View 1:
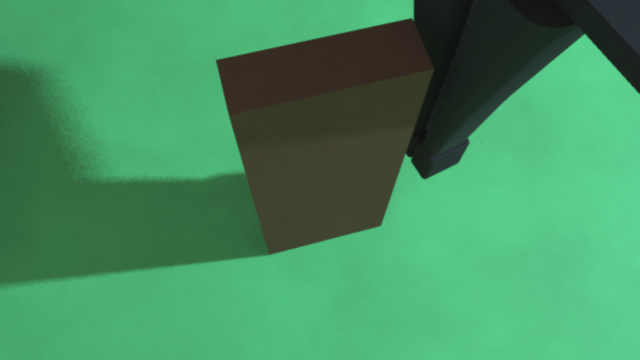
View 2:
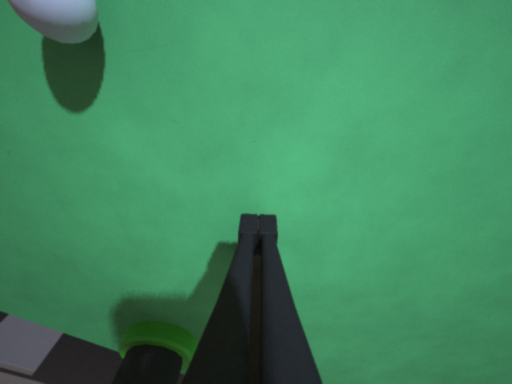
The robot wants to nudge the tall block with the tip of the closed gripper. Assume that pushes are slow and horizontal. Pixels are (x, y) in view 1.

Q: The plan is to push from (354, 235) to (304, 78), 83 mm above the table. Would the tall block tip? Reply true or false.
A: true
